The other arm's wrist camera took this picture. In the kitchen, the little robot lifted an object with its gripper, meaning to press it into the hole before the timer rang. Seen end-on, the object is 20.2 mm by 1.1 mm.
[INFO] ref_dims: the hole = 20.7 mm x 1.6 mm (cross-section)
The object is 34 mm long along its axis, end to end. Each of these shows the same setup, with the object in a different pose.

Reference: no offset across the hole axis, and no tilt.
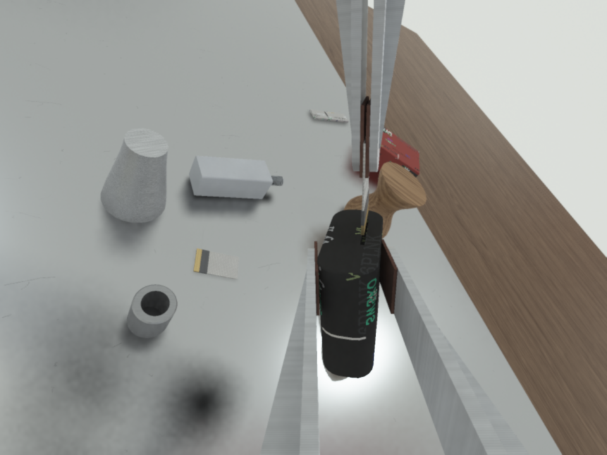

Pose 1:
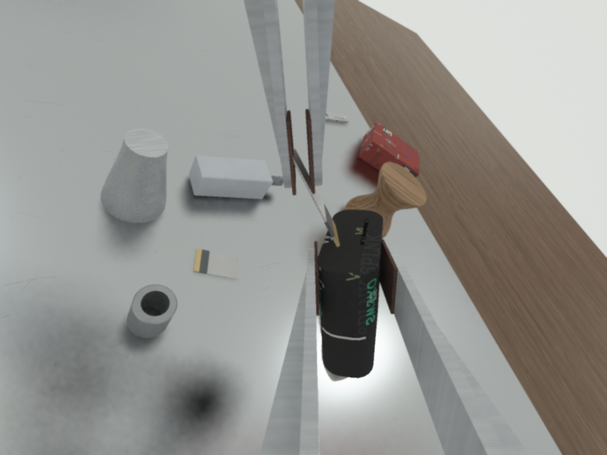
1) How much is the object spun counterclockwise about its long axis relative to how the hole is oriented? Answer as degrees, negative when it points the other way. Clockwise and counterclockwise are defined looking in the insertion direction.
16

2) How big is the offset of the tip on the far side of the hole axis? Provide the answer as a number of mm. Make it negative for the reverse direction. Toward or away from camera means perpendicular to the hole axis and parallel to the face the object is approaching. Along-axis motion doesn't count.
-11
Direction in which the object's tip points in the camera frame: [0.46, 0.83, 0.31]
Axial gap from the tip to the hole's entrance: 4 mm

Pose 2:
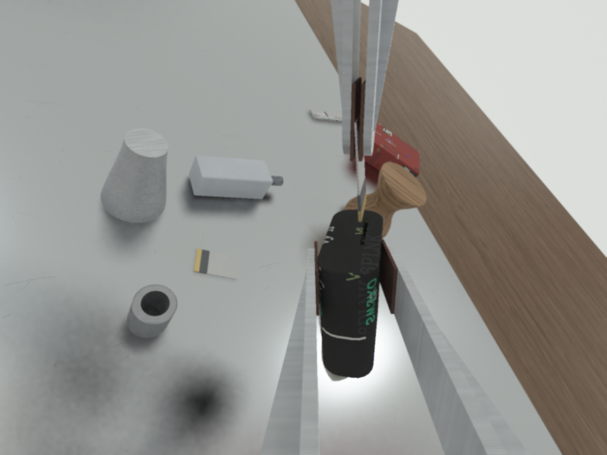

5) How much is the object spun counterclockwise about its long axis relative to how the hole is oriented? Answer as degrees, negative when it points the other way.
0

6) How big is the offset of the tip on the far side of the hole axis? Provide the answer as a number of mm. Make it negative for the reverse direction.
-2
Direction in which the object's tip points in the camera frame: [0.12, 0.89, 0.43]
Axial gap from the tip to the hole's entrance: 10 mm

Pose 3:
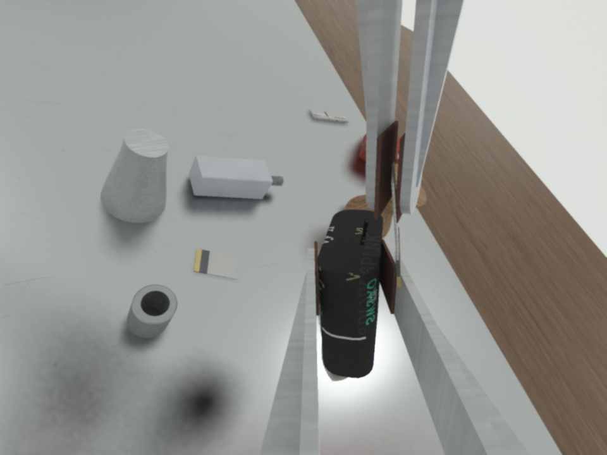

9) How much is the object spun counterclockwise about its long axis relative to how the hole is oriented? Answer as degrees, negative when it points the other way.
1

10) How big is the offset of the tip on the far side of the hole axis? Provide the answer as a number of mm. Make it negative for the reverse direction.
-24
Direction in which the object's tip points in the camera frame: [0.18, 0.87, 0.46]
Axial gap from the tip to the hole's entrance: 0 mm

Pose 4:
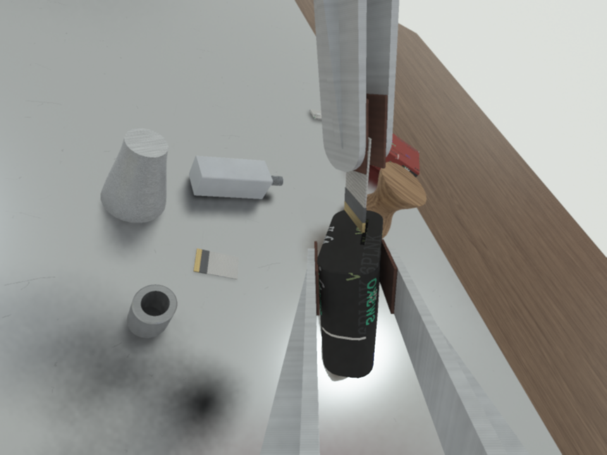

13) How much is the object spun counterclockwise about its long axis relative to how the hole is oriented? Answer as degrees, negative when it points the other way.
27

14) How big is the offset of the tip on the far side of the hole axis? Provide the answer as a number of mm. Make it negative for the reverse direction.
-2
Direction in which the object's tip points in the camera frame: [0.02, 0.87, 0.49]
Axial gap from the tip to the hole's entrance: 6 mm

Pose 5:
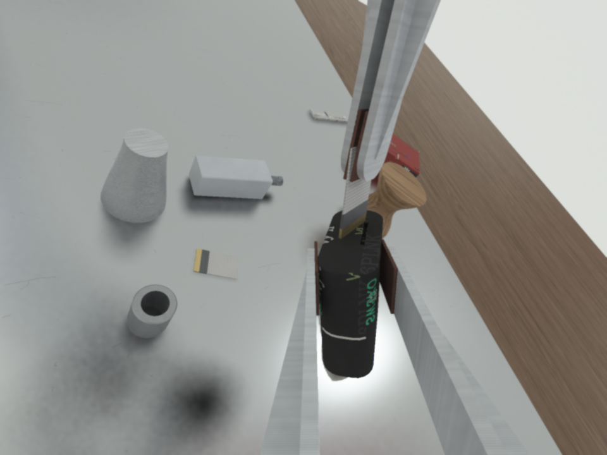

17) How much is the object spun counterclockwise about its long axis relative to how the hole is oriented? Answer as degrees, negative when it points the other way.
-22

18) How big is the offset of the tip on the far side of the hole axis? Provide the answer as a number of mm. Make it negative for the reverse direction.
-1
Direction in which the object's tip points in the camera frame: [-0.06, 0.89, 0.46]
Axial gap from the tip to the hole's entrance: 1 mm

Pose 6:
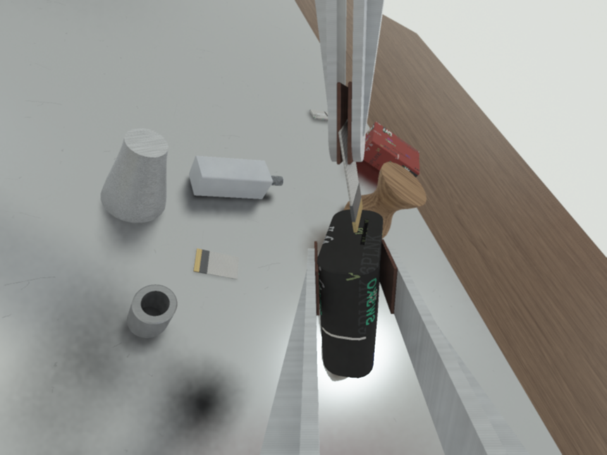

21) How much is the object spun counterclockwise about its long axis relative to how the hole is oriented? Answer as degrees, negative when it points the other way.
0

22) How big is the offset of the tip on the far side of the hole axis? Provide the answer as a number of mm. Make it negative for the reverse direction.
-9
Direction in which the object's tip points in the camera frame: [0.21, 0.87, 0.44]
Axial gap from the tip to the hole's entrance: 10 mm

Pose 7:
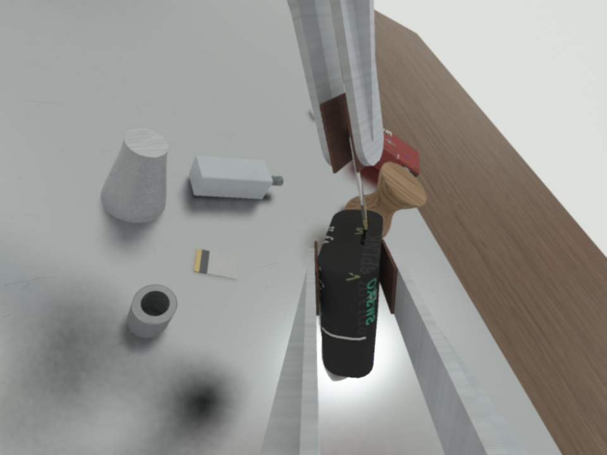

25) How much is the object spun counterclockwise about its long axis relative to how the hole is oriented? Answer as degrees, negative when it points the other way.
7

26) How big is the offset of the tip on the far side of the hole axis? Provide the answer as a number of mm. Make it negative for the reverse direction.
0
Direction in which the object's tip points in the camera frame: [0.23, 0.87, 0.44]
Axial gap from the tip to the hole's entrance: 6 mm
